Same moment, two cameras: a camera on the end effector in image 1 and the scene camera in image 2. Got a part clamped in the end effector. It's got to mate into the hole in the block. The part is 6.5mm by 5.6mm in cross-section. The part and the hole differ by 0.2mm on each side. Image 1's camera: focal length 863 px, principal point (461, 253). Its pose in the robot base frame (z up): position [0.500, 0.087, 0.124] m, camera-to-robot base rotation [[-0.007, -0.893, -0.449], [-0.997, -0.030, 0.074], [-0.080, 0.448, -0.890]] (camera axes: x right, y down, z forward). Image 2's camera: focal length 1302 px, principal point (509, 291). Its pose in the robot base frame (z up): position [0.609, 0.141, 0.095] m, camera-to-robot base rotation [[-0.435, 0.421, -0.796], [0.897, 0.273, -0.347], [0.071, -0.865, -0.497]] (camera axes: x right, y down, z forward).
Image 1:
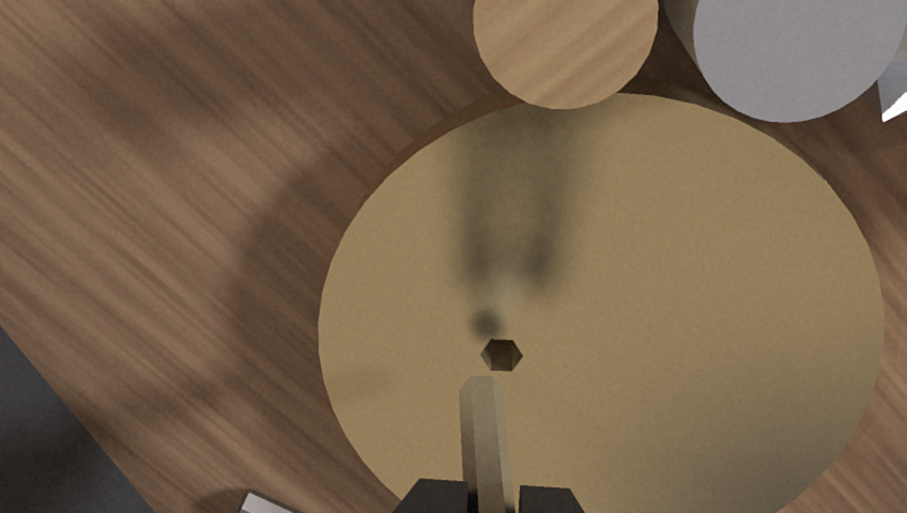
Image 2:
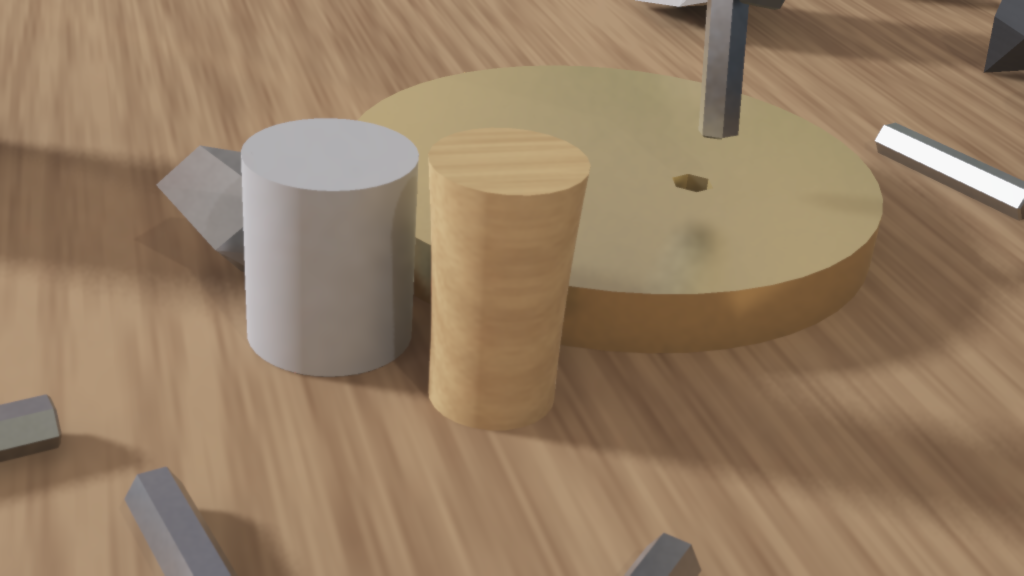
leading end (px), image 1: (480, 388)
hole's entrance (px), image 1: (501, 355)
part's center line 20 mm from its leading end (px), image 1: (488, 491)
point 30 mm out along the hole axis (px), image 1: (492, 486)
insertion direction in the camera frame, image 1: [0.08, -0.45, 0.89]
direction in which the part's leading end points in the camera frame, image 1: [-0.03, -0.54, 0.84]
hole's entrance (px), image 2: (692, 182)
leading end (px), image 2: (718, 135)
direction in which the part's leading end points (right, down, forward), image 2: [-0.01, 0.93, 0.37]
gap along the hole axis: 0.009 m
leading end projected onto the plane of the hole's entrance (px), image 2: (709, 186)
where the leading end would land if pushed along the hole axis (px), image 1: (483, 355)
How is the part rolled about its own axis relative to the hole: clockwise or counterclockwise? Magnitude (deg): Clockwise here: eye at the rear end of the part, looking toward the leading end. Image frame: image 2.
clockwise, 2°
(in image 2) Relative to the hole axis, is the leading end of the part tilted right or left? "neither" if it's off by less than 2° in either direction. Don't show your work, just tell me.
right
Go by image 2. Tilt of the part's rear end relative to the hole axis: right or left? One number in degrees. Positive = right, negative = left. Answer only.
-5
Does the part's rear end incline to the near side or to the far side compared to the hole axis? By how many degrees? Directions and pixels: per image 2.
far side, 7°
